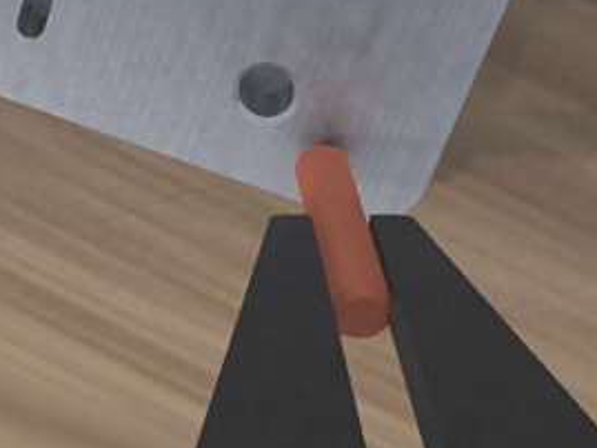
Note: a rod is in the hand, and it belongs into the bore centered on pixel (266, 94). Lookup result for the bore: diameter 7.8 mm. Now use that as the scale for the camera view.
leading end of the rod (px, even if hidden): (321, 164)
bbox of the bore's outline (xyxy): [238, 67, 294, 119]
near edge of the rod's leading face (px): (321, 147)
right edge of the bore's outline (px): (294, 95)
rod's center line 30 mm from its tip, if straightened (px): (325, 286)
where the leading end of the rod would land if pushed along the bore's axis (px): (321, 157)
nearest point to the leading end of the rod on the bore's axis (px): (265, 100)

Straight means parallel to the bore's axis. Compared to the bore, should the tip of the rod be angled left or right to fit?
Right.

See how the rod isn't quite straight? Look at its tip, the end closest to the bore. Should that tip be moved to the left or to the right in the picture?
Right

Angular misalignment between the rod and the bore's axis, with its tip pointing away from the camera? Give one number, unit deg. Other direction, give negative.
-6

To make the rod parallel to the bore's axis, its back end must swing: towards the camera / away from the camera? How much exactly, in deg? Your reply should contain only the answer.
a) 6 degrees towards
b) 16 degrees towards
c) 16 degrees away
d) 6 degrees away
a

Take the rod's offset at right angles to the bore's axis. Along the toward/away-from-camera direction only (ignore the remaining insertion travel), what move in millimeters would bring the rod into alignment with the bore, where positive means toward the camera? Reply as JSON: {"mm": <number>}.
{"mm": 9.3}

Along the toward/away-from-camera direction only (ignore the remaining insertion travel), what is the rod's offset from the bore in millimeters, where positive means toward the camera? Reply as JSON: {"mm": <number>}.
{"mm": -9.3}
